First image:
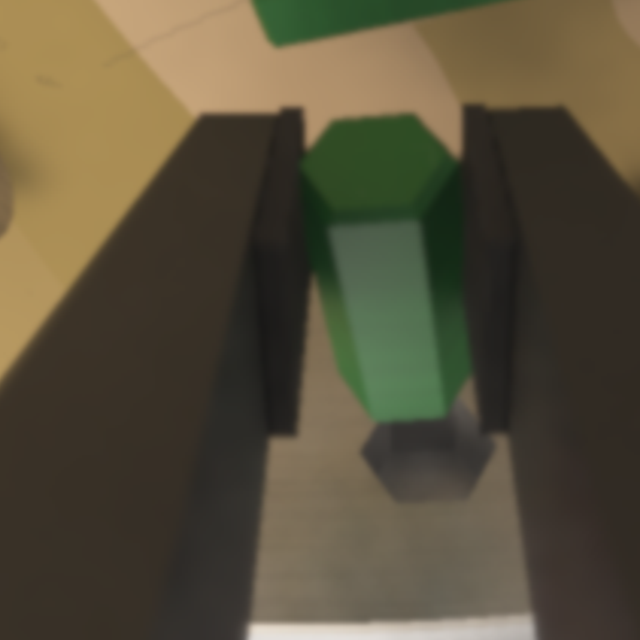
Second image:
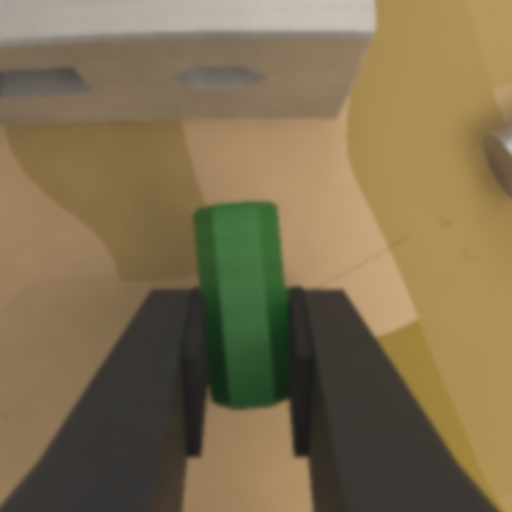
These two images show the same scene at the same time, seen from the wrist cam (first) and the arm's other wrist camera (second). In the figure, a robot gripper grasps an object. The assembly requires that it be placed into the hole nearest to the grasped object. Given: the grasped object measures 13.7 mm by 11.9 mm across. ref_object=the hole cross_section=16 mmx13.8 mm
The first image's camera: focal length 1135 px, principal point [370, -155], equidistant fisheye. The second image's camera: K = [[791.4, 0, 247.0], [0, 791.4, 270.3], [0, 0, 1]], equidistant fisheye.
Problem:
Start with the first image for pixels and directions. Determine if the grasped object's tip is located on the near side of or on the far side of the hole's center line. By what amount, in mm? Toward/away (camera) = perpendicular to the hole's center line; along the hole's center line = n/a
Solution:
1.7 mm to the near side
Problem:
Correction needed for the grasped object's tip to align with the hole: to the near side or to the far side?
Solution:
Far side
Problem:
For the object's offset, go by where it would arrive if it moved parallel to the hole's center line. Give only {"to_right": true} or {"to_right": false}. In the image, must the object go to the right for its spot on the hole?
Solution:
{"to_right": true}
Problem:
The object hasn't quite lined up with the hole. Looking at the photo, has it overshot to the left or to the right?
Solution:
It has overshot to the left.
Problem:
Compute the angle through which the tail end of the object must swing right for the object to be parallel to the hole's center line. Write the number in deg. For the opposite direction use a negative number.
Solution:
5
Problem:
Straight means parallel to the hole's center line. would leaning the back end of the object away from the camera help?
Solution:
no
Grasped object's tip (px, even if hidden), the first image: [408, 373]
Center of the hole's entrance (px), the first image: [428, 449]
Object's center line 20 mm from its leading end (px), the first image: [387, 253]
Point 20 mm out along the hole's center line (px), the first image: [432, 365]
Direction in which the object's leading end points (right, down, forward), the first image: [0.11, 0.85, 0.51]
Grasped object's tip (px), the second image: [234, 204]
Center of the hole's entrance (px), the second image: [220, 77]
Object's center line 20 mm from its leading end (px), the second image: [246, 328]
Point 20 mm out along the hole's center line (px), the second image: [219, 197]
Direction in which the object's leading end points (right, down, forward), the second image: [-0.09, -1.00, -0.02]
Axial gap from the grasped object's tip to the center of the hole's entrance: 21.3 mm
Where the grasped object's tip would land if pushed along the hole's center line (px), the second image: [234, 75]
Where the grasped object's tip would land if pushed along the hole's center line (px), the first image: [407, 462]
